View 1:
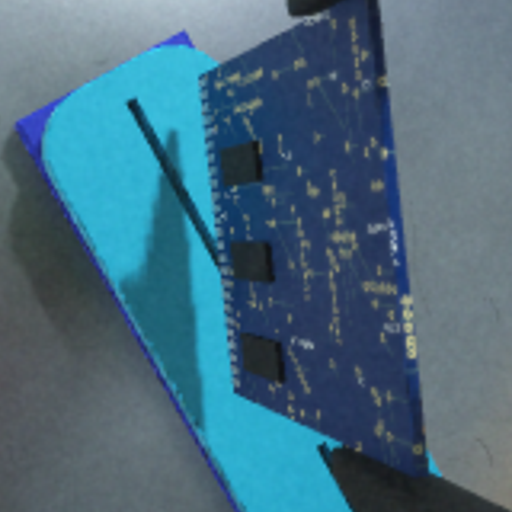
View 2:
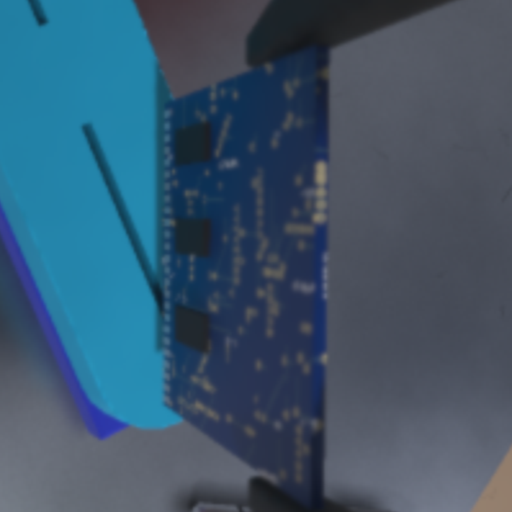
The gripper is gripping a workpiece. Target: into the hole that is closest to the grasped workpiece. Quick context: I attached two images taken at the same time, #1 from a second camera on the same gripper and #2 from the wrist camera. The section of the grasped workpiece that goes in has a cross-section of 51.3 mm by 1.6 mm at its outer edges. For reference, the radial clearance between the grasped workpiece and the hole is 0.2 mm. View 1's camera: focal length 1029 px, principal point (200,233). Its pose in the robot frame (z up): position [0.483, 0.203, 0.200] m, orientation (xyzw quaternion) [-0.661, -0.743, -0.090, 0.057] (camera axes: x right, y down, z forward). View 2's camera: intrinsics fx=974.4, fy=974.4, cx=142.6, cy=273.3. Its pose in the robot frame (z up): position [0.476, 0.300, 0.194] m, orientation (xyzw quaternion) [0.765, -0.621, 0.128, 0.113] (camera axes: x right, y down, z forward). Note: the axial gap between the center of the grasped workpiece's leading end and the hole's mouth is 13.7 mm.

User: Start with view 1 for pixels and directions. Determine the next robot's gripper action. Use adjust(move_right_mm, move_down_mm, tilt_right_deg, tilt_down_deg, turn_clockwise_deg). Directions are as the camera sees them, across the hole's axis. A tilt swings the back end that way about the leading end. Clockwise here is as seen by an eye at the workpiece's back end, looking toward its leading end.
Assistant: adjust(0.0, 0.1, -5, 3, -23)
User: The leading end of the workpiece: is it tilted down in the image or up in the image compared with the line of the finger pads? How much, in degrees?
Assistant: Down, 2°
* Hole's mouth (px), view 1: (202,230)
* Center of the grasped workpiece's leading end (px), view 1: (220,234)
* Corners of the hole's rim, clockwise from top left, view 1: (126,103), (136,97), (276,352), (266,358)
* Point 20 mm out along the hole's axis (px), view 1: (229,237)
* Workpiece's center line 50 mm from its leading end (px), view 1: (352,235)
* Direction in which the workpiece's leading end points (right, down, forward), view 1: [-0.29, 0.00, 0.96]
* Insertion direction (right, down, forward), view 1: [-0.20, -0.06, 0.98]
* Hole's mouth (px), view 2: (141,255)
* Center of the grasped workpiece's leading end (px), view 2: (168,255)
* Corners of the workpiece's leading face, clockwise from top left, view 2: (163,106), (172,107), (172,400), (163,401)
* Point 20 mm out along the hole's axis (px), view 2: (182,254)
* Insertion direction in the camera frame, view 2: [-0.34, -0.01, 0.94]
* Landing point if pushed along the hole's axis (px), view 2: (141,255)
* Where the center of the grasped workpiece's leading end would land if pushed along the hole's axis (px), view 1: (202,230)
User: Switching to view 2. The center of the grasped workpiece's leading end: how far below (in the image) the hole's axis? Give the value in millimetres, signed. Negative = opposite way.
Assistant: 0.1
